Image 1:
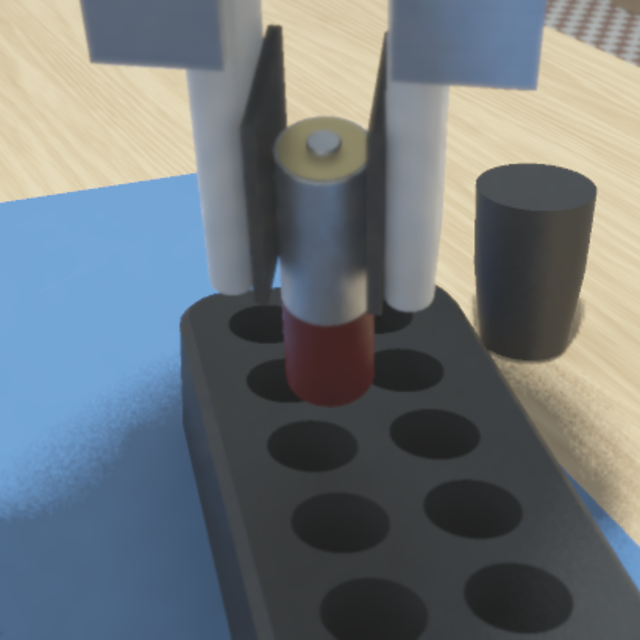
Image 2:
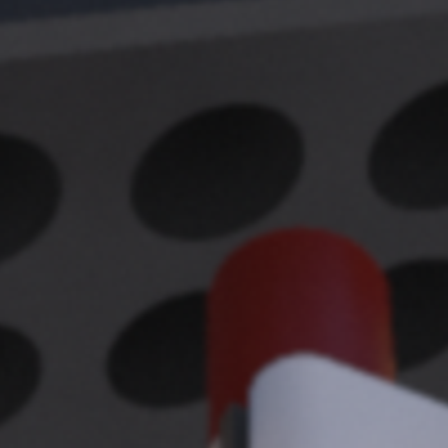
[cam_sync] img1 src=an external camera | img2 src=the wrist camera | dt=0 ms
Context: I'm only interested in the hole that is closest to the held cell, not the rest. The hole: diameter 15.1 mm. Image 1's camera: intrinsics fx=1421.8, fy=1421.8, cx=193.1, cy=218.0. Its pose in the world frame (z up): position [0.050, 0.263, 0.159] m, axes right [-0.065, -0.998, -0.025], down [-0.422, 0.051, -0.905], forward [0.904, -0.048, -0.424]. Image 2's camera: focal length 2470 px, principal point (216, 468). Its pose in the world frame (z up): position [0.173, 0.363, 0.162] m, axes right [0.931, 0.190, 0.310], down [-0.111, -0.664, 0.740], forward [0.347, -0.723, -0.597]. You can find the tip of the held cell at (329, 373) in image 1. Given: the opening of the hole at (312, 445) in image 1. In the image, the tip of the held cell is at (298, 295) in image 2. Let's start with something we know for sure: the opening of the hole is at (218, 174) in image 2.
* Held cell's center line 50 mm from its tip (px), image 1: (323, 147)
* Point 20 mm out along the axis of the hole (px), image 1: (313, 340)
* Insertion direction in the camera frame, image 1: [0.03, 0.91, 0.42]
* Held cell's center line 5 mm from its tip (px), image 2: (299, 335)
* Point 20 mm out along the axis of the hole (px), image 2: (299, 348)
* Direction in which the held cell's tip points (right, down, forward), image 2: [0.00, -0.68, 0.74]
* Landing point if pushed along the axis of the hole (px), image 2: (253, 201)
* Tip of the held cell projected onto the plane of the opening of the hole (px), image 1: (328, 431)

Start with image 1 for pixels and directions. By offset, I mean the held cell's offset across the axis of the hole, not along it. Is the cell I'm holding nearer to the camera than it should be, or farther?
It's farther than it should be.

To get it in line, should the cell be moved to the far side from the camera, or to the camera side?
To the camera side, 4.3 mm.

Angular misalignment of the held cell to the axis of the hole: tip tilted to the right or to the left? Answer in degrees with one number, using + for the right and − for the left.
+2

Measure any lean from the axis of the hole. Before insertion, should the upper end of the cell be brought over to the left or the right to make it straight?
right

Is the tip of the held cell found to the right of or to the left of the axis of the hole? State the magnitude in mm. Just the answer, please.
Right, 2.7 mm

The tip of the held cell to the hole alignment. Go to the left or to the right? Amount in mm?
Left, 2.7 mm

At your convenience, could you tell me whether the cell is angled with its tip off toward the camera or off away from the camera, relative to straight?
Away

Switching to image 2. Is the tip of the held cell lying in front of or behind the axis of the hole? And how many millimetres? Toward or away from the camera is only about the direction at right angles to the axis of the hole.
Behind, 4.8 mm
